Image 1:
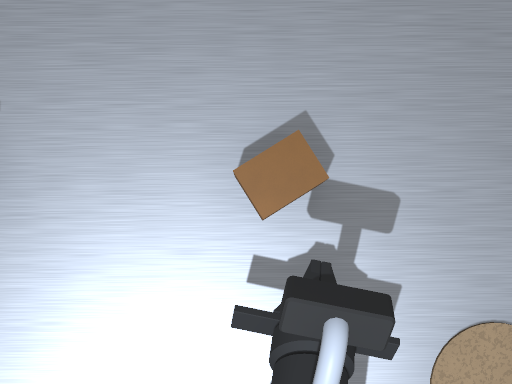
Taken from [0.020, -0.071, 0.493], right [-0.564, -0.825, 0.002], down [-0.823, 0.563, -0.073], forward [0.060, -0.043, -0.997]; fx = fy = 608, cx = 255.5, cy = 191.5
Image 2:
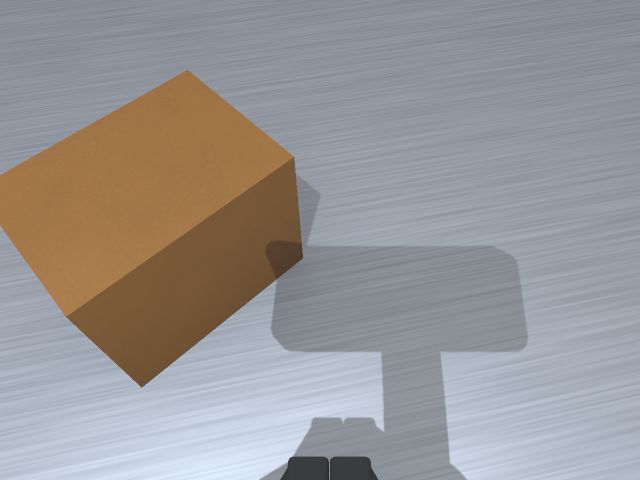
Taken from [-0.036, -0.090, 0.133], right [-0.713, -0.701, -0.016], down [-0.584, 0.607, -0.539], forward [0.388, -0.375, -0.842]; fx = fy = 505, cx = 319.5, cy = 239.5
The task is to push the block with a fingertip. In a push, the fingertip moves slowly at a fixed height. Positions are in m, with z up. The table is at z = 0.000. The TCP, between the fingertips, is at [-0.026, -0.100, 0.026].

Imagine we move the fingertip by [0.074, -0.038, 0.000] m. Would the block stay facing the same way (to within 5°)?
No.

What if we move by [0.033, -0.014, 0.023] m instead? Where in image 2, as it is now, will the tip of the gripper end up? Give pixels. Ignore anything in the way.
[255, 272]
